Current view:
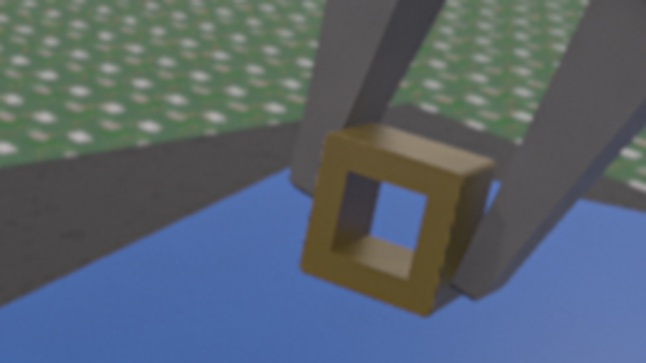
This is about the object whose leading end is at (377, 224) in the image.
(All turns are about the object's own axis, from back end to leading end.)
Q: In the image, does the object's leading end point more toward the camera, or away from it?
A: toward
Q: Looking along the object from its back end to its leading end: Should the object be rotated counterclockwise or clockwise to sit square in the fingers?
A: counterclockwise
